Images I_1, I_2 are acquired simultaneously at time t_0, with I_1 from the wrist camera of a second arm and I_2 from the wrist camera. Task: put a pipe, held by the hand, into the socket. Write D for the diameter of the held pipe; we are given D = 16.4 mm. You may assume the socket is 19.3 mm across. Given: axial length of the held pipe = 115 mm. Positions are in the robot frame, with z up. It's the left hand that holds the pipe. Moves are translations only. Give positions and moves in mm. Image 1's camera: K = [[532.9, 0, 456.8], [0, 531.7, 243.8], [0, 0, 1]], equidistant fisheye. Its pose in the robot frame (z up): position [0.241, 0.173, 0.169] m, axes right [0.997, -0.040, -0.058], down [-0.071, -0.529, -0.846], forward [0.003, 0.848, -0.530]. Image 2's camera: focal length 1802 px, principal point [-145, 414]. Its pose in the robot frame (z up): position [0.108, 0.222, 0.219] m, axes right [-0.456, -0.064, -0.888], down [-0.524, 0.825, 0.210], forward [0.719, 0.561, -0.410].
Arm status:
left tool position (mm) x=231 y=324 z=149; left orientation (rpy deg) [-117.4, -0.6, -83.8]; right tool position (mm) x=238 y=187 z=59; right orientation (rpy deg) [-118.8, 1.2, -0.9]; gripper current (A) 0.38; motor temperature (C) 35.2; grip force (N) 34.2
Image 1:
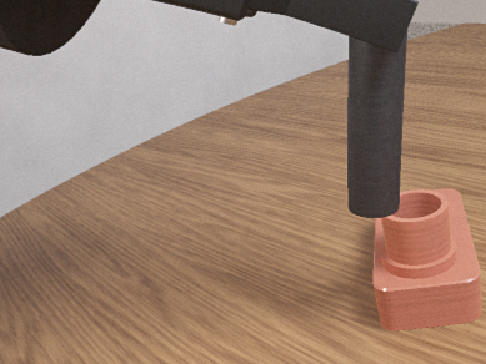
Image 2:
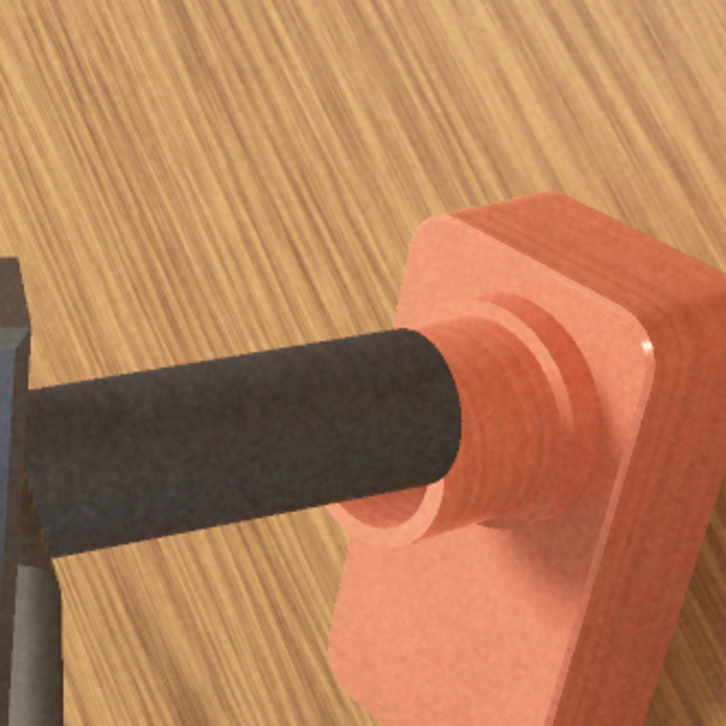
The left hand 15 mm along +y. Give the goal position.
x=231 y=339 z=149
